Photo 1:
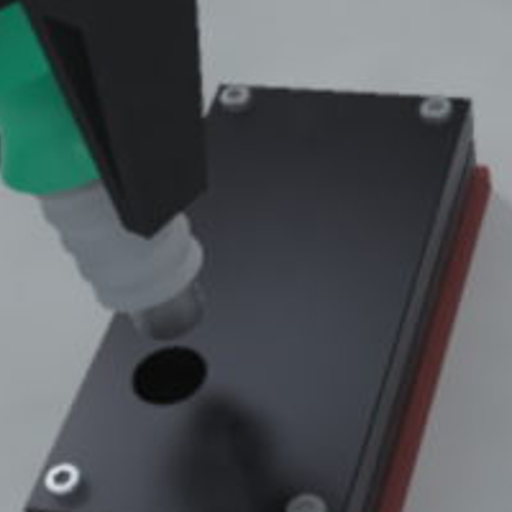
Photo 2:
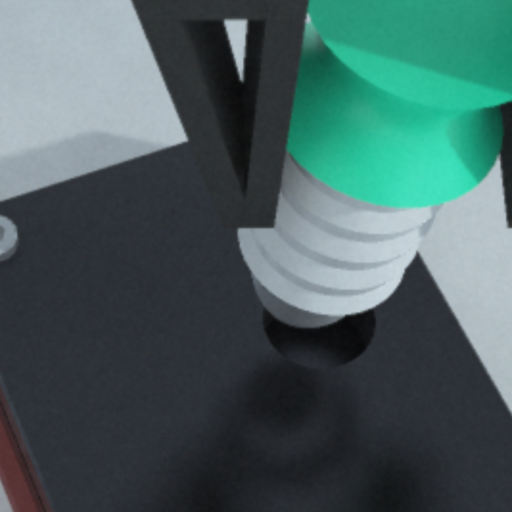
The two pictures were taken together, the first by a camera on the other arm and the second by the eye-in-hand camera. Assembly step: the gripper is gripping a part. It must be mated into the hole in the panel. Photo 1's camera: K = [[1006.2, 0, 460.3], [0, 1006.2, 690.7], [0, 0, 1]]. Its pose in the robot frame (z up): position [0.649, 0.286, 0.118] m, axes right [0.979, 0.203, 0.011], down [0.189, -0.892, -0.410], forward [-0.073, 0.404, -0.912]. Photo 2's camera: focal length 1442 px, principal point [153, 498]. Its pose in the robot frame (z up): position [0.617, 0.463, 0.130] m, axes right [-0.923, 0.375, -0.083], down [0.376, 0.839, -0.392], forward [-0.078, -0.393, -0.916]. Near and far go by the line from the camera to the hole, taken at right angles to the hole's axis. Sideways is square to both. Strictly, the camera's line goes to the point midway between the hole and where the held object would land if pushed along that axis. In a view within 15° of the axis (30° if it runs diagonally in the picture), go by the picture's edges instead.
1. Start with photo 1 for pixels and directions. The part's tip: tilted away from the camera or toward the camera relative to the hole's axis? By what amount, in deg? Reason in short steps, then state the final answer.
If it were straight, the part would be seen about 49° from end-on
It's seen about 57° from end-on
Its back end leans 57 - 49 = 8° away from the camera, so its tip points toward the camera
Answer: 8° toward
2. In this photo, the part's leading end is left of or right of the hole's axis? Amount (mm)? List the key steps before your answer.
Tip at [174, 318], hole at [169, 375]
Gap along the axis ≈ 11.0 mm
Pushed straight in, it lands at [196, 369]
Its miss has a component of 27.3 px right
Scale that way ≈ 6.14 px/mm
Offset = 27.3 / 6.14 = 4.4 mm
Answer: 4.4 mm right
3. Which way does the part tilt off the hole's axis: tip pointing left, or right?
Right
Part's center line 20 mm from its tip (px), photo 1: [108, 201]
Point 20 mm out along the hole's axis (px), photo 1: [122, 278]
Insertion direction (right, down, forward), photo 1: [0.08, 0.43, 0.90]
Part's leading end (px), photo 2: [300, 289]
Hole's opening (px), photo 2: [319, 319]
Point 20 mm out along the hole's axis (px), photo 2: [340, 211]
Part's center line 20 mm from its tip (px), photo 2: [355, 169]
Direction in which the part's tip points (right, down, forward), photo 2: [-0.16, 0.42, 0.89]
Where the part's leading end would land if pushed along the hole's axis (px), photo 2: [291, 344]
